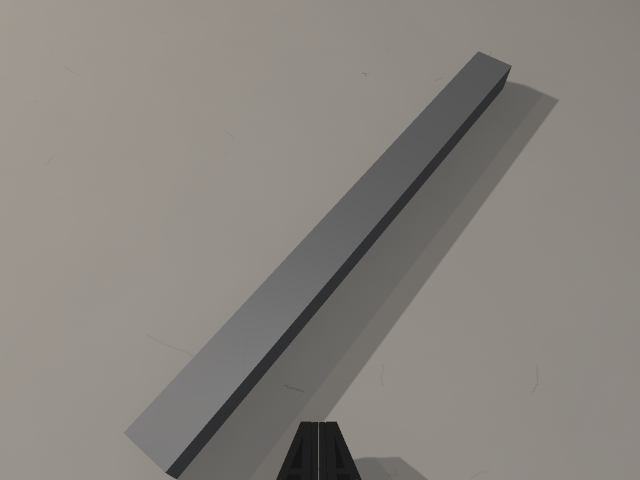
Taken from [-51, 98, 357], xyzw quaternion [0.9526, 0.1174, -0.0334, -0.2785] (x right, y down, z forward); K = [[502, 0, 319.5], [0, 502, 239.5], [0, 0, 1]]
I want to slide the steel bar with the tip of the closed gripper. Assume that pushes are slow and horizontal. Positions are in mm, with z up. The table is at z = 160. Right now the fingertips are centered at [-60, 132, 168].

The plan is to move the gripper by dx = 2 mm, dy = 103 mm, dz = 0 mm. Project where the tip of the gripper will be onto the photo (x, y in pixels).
[377, 213]

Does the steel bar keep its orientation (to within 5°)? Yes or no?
Yes
